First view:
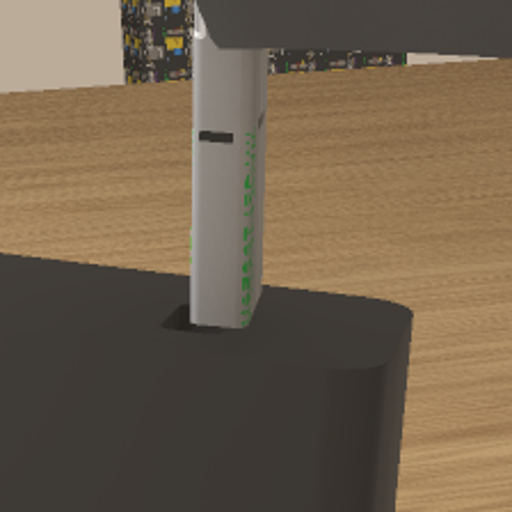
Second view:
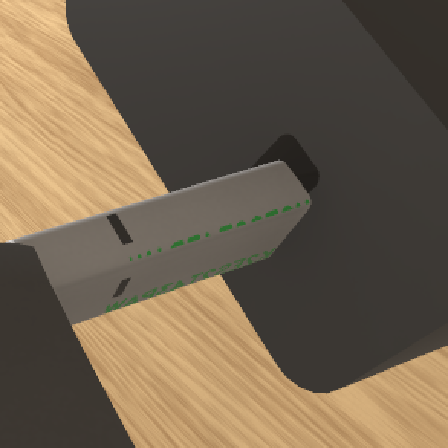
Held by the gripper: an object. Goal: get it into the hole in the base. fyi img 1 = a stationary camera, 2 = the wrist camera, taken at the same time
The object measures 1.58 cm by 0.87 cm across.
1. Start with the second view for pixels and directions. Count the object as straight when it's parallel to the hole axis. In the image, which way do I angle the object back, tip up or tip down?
Tip down
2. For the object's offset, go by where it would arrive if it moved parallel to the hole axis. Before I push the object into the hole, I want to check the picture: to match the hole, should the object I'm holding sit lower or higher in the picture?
higher
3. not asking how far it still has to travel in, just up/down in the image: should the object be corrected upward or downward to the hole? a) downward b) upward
b
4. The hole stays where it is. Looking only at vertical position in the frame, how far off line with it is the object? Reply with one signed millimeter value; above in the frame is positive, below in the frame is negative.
-3.5 mm
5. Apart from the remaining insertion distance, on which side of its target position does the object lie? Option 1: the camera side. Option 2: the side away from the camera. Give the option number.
1
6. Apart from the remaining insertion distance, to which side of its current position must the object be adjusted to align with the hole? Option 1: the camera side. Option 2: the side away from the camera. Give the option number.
2
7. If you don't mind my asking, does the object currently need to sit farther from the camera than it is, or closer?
farther
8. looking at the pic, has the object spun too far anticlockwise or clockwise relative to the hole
anticlockwise
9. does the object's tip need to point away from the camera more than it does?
yes
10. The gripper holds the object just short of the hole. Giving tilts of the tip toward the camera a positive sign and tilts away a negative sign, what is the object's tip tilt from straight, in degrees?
+10°
